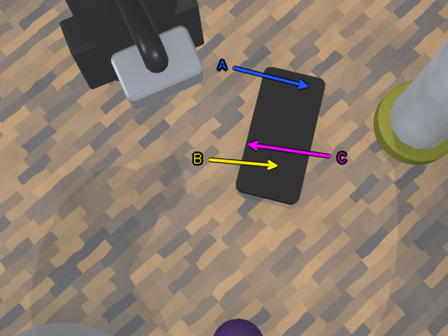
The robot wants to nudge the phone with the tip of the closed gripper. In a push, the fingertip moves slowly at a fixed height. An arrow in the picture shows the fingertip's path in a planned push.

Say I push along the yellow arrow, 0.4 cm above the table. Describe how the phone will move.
It slides, and turns counterclockwise by about 25° (seen from above).
